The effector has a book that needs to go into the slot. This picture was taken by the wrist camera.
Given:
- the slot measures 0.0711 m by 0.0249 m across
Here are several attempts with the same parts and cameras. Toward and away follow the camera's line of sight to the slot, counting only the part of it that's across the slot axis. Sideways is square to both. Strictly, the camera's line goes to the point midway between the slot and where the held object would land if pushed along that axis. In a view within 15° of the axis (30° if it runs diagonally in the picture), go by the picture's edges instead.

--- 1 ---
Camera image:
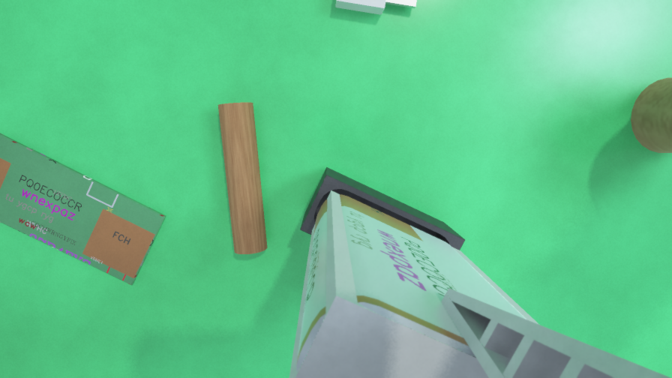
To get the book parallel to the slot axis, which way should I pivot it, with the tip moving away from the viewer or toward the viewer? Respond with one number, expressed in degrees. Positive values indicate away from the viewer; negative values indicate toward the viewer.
0

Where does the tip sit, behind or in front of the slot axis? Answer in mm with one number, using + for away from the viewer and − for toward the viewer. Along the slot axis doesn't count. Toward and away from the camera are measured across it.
0

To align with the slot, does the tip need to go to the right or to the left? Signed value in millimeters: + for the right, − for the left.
0

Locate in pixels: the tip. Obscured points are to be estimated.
[385, 240]

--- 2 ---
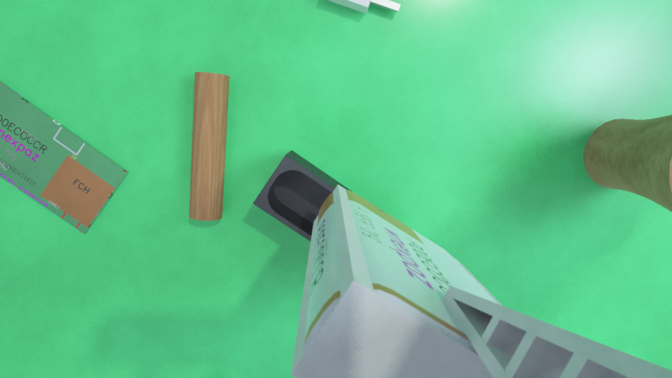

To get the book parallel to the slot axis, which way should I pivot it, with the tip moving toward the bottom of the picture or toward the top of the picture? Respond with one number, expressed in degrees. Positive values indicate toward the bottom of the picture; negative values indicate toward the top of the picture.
0

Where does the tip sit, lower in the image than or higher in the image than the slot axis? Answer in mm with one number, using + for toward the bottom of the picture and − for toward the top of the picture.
5

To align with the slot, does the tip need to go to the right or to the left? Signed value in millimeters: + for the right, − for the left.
-25

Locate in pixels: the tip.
[385, 240]

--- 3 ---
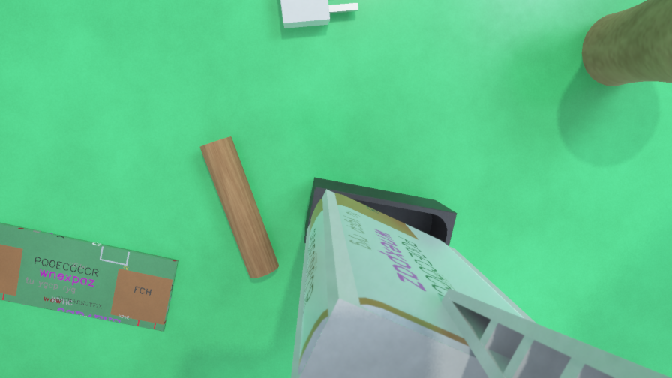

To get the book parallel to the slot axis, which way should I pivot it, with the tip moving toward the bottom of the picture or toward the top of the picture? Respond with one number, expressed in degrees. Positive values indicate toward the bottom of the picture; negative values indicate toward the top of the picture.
0

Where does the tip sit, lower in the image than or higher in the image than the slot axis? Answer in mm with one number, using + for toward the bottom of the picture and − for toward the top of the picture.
-1

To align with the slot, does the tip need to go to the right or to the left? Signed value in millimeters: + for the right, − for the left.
4

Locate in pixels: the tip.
[381, 238]

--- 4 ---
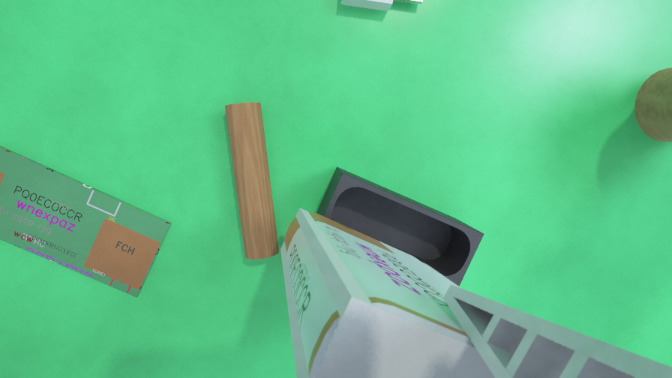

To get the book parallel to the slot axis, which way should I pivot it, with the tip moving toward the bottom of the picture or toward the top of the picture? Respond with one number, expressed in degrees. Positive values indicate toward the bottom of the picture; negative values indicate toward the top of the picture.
-2

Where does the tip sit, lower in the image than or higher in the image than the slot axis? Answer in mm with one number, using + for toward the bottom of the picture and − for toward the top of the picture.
10

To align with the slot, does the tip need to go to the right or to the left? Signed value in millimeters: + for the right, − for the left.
23

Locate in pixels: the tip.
[355, 256]

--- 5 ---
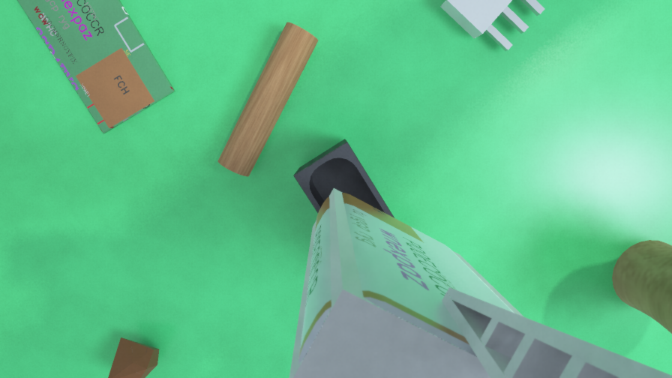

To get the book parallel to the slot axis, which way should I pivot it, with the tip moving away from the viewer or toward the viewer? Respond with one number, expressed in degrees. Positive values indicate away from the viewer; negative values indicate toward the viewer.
0

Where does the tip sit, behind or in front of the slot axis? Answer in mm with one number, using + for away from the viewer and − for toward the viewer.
9

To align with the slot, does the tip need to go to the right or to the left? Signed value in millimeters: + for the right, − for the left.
-8

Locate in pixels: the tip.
[385, 240]
